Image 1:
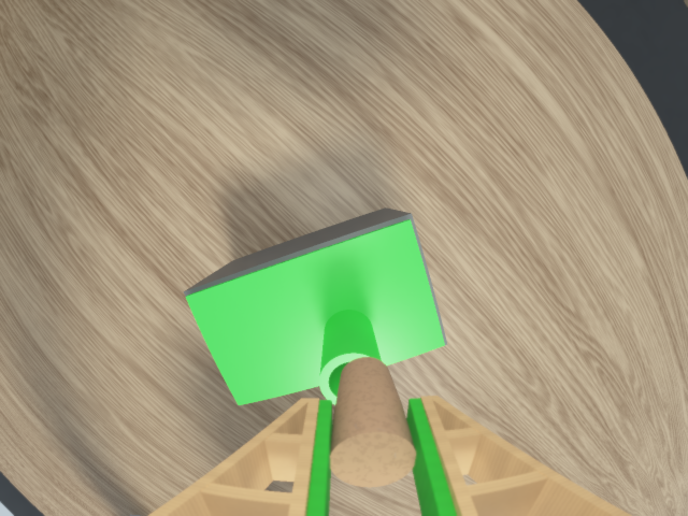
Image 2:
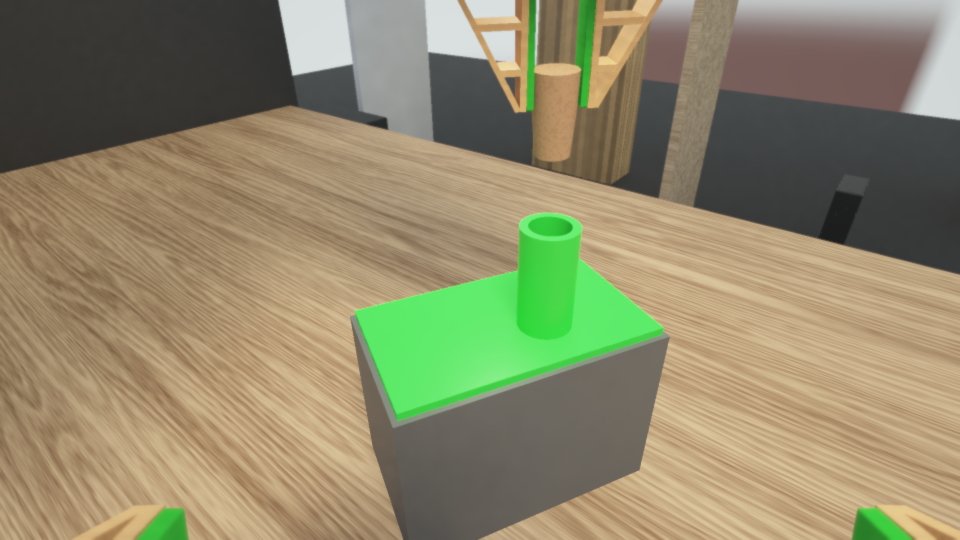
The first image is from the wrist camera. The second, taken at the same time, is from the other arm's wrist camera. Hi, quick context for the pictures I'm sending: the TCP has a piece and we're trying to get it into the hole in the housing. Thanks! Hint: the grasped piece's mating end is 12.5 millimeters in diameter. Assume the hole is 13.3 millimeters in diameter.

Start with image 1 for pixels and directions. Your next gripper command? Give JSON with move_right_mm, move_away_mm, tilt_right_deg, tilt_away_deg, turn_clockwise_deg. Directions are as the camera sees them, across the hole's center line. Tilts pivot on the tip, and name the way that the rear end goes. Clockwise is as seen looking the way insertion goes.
{"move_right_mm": -3.2, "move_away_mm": 11.7, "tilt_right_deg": 2, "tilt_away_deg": -3, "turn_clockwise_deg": 0}
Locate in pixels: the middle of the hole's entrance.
(352, 382)
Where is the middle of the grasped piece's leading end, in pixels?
(365, 377)
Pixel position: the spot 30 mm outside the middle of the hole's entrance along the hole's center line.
(358, 458)
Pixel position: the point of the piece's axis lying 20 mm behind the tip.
(371, 443)
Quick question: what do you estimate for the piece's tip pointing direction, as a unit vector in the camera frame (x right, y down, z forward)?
[0.00, -0.23, 0.97]
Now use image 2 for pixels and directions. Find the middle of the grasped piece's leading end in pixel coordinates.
(551, 154)
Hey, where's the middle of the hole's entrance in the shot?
(550, 226)
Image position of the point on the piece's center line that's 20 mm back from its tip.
(555, 85)
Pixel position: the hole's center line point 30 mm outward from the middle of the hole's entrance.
(557, 124)
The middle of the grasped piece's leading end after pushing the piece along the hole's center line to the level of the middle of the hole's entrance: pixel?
(548, 208)
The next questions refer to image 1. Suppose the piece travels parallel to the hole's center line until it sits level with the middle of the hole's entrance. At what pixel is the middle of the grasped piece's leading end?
(360, 343)
